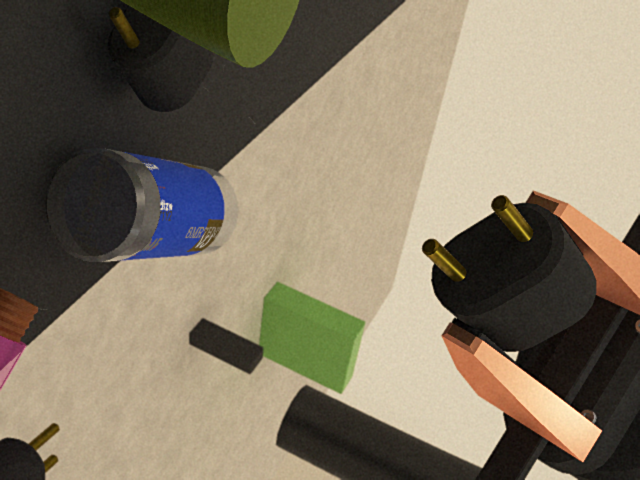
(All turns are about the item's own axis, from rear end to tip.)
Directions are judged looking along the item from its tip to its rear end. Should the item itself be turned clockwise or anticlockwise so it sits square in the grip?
Anticlockwise
